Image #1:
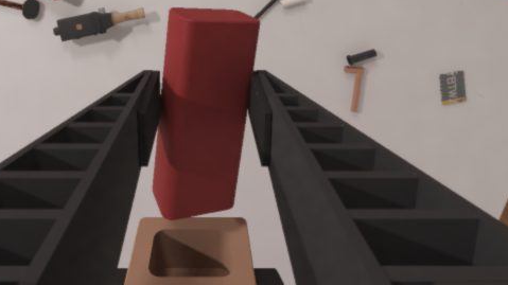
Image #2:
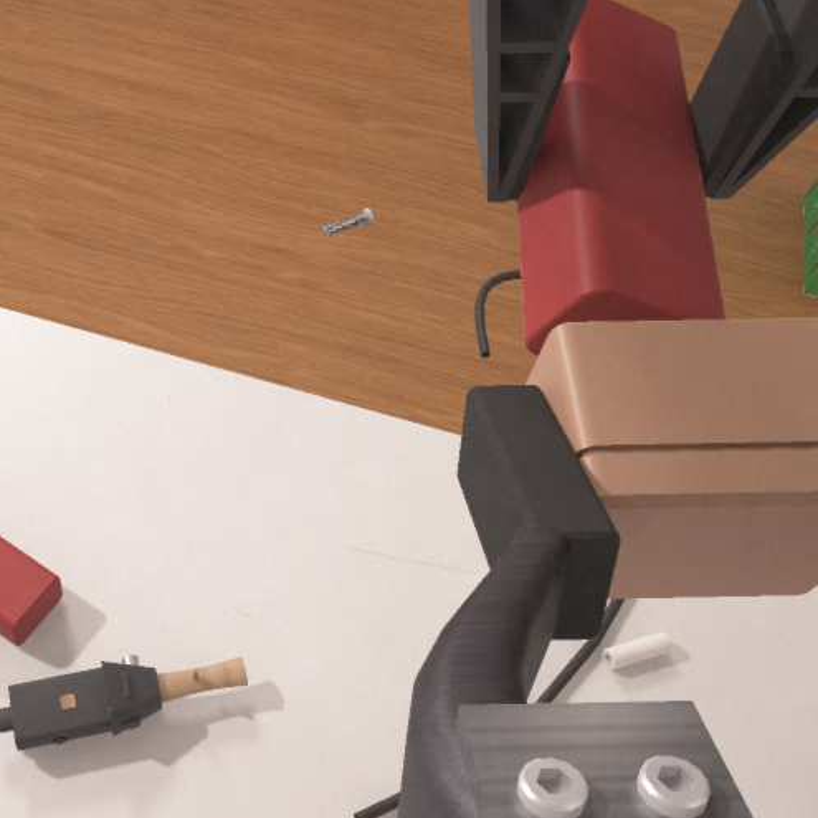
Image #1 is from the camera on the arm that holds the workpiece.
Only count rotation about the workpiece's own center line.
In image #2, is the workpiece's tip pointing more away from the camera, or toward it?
toward

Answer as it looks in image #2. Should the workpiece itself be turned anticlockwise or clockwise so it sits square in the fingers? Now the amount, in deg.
22.1° anticlockwise

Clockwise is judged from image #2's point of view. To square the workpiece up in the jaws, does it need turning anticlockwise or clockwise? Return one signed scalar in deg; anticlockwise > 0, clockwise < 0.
22.1

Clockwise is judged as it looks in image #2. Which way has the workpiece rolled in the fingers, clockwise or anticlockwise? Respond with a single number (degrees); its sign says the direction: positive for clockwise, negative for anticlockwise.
22.1

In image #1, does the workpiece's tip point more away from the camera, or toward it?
away
